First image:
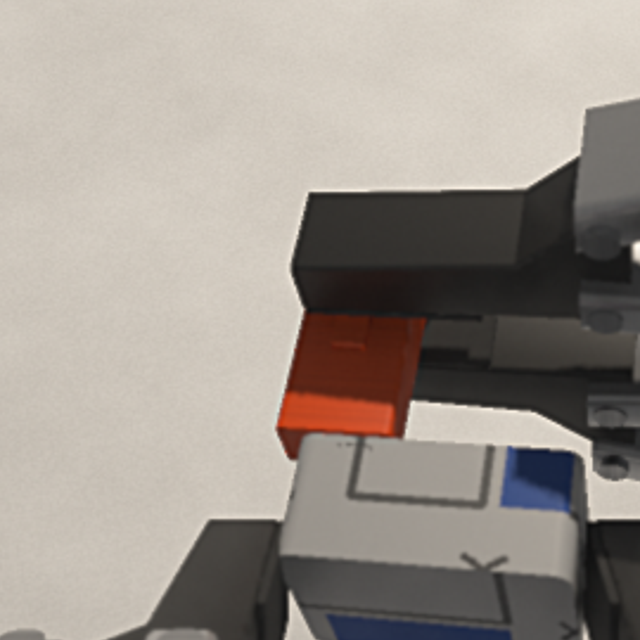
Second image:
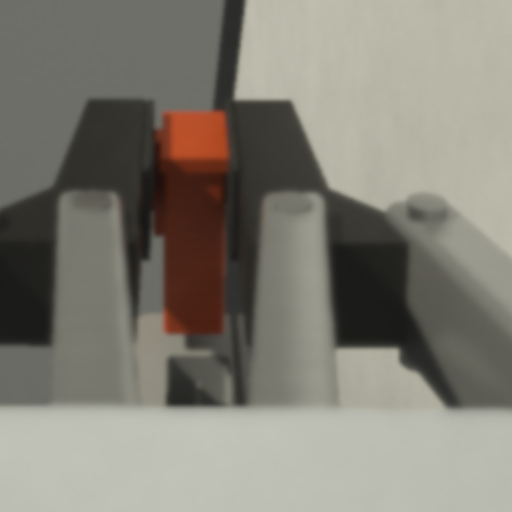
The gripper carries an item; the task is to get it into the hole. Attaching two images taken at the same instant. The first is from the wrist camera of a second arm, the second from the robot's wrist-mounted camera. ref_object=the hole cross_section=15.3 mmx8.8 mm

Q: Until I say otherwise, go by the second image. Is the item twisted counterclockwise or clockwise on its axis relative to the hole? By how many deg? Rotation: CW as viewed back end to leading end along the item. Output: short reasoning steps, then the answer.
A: Across its leading end, its midline runs from (163, 306) to (222, 307)
Matched to the hole, that would run from (163, 306) to (222, 307)
So it's rolled about 0°
So: 0 degrees

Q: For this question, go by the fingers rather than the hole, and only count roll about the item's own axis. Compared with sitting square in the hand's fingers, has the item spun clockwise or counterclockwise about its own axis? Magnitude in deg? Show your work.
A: Across its leading end, its midline runs from (163, 306) to (222, 307)
Square in the fingers, that would run from (163, 306) to (222, 307)
So it's rolled about 0°
So: 0 degrees

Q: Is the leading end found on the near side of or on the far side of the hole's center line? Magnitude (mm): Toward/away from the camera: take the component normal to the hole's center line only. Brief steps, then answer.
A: The second image: leading end at (193, 306), hole at (199, 389)
The first image: leading end at (337, 449), hole at (455, 479)
Let g be the gap along the axis, d the offset away from the second image's camera, and s the offset to the right in the second image
s ≈ -0.9 mm
In the second image it looks 11.1 mm out along the axis: 0.82 g + 0.57 d = 11.1
In the first image it looks -15.4 mm across the axis (right is positive): -0.98 d + 0.2 s = -15.4
Solving: g = 2.7 mm, d = 15.5 mm
So: far side, 15.5 mm

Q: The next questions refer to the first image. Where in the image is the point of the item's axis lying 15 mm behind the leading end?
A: (358, 351)

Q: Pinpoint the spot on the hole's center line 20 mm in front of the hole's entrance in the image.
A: (475, 346)

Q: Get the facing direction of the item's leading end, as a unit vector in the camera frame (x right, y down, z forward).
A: [-0.15, 0.81, -0.56]

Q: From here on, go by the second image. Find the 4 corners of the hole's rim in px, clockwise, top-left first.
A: (166, 355), (229, 356), (234, 426), (165, 425)

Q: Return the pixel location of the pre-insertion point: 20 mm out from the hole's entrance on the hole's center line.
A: (199, 251)

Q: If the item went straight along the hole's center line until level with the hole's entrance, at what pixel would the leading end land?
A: (192, 324)

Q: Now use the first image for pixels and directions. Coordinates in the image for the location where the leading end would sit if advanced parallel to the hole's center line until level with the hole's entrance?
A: (333, 468)

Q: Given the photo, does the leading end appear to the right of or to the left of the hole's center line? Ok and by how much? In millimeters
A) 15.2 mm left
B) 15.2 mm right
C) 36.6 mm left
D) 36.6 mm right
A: A

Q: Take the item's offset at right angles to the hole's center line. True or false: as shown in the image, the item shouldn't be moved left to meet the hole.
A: True
